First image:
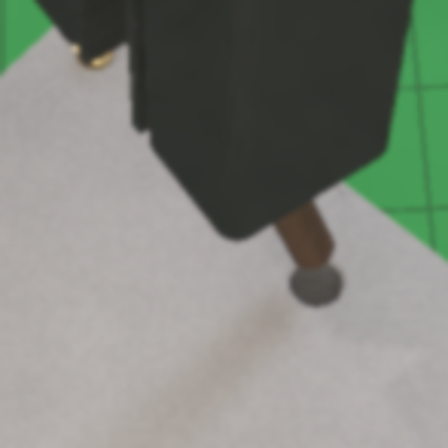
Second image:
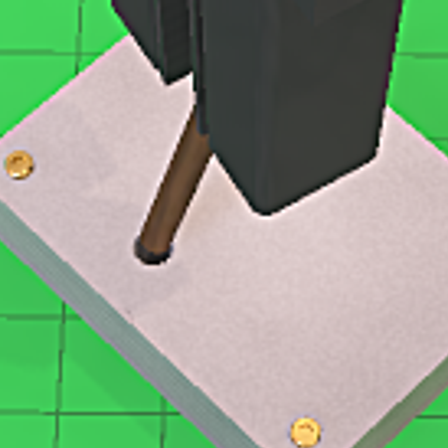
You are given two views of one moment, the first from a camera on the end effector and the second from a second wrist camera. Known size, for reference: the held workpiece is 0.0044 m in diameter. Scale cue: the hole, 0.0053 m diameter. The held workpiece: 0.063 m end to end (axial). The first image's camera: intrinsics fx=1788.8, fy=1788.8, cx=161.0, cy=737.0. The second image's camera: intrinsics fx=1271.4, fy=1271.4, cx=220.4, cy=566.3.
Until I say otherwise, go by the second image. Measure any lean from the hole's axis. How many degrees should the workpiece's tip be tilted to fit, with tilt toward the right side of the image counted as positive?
18.0°
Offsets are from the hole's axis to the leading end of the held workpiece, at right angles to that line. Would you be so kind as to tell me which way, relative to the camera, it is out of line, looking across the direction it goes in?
Toward the camera
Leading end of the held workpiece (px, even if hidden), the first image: (313, 250)
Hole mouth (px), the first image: (316, 281)
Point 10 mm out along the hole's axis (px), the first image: (322, 225)
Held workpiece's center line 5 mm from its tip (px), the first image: (301, 227)
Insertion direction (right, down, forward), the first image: [0.02, 0.28, 0.96]
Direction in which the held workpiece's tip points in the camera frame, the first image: [0.32, 0.19, 0.93]
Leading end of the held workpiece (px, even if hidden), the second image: (154, 241)
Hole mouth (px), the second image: (153, 247)
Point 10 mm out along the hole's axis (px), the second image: (148, 208)
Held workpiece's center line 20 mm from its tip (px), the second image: (194, 150)
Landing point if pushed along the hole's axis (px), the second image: (156, 255)
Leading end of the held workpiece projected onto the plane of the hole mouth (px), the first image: (311, 271)
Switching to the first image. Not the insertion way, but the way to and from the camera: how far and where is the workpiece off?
1.1 mm too far from the camera
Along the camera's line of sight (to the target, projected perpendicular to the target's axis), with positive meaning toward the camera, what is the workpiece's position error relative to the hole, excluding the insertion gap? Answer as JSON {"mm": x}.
{"mm": -1.1}
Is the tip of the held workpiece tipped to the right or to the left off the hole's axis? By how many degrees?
Right, 16.7°
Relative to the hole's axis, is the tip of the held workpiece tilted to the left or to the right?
Right
